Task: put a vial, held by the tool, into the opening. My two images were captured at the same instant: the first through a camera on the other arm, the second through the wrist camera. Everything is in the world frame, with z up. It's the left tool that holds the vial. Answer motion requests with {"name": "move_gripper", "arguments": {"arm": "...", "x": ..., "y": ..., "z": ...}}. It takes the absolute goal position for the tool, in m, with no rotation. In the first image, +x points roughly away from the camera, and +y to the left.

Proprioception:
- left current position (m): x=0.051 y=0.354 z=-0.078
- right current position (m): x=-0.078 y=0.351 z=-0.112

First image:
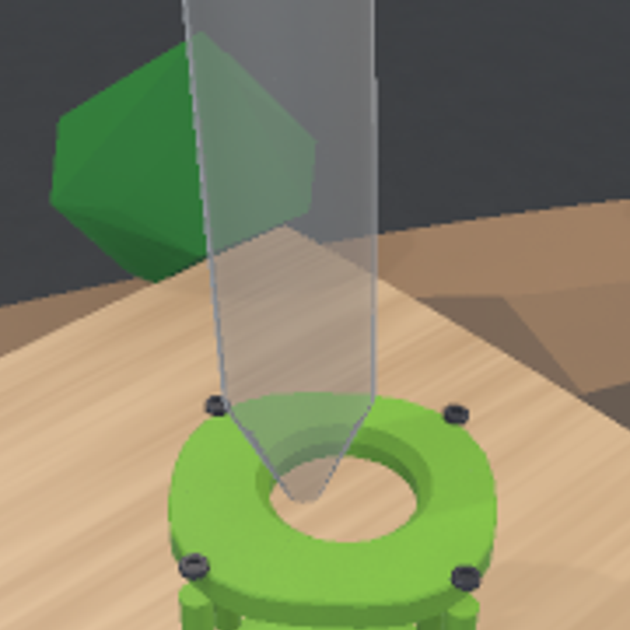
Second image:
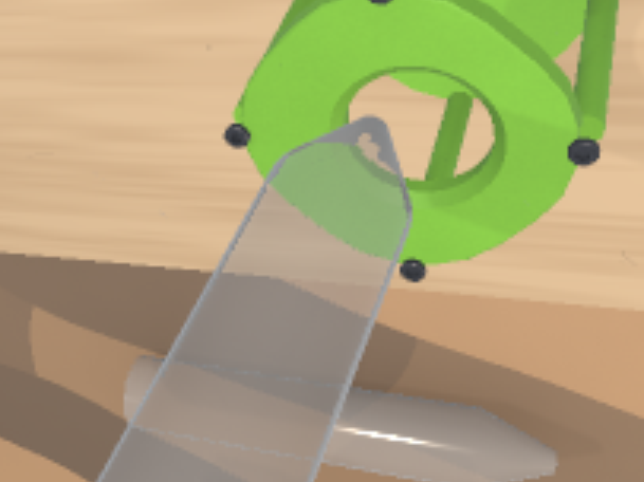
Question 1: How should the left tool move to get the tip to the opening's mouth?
{"name": "move_gripper", "arguments": {"arm": "left", "x": 0.054, "y": 0.348, "z": -0.078}}
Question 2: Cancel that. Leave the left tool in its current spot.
{"name": "move_gripper", "arguments": {"arm": "left", "x": 0.051, "y": 0.354, "z": -0.078}}
